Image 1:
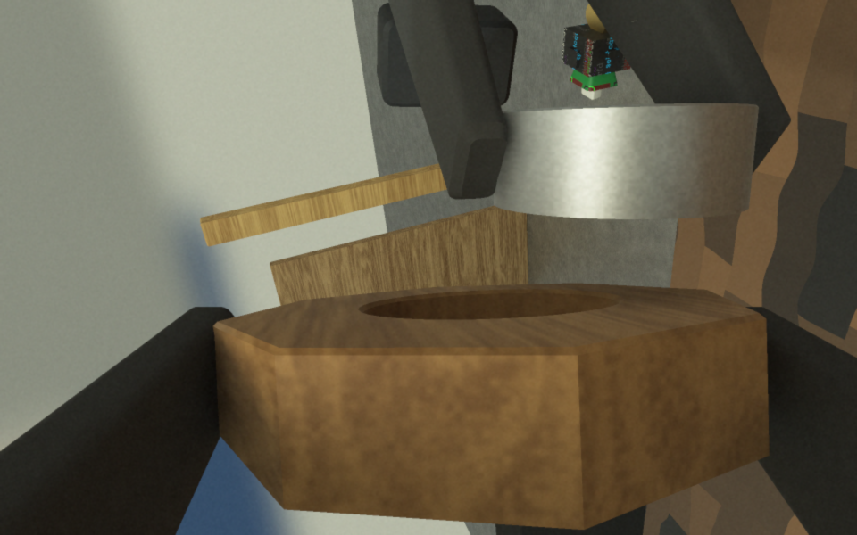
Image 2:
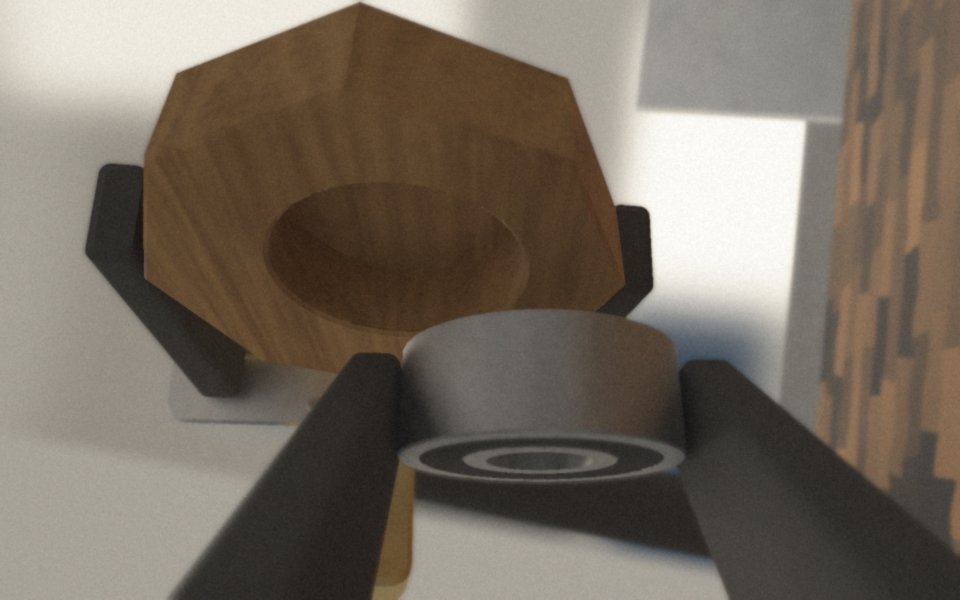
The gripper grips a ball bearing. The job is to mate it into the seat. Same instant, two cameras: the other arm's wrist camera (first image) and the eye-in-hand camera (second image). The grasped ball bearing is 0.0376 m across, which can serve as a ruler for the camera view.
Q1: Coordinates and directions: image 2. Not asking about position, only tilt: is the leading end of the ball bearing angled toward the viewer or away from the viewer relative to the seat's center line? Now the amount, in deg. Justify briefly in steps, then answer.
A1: Leading end at (537, 359)
10 mm back along its center line: (539, 430)
If it were straight, that would be at (539, 427)
The difference has a component of 5.0 px away from the viewer
At about 2.97 px/mm, that's 5.0 / 2.97 = 1.7 mm
Its tail end leans asin(1.7 / 10) = 10° that way, so its leading end points toward the viewer
Answer: 10° toward
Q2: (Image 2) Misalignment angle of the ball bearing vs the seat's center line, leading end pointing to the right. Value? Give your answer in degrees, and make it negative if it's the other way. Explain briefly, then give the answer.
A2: Leading end at (537, 359)
10 mm back along its center line: (539, 430)
If it were straight, that would be at (539, 427)
The difference has a component of 0.7 px to the right
At about 7.49 px/mm, that's 0.7 / 7.49 = 0.1 mm
Its tail end leans asin(0.1 / 10) = 1° that way, so its leading end points to the left
Answer: -1
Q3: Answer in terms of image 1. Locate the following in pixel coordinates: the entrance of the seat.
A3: (488, 301)
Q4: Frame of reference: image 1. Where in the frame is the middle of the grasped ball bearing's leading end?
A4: (613, 203)
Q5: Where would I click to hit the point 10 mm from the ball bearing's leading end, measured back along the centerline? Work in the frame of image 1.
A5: (616, 137)
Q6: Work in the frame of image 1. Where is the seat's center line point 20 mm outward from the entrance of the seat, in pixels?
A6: (482, 170)
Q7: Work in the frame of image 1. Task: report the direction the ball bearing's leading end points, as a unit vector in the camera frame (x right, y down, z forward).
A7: [0.02, 0.98, 0.21]
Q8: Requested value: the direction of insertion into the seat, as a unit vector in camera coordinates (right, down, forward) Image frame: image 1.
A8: [0.05, 1.00, 0.05]
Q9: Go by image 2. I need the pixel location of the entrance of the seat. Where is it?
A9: (397, 272)
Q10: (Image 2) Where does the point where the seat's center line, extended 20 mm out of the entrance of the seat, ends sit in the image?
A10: (385, 393)
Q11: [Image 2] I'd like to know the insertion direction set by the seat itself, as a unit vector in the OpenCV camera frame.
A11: [0.02, -0.84, 0.54]
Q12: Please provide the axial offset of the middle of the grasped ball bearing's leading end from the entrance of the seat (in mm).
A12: 14.2
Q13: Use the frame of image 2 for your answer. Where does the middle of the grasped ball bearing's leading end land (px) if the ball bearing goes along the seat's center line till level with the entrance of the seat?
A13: (534, 276)
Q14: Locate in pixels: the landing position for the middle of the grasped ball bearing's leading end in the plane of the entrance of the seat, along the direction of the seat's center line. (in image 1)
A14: (616, 293)
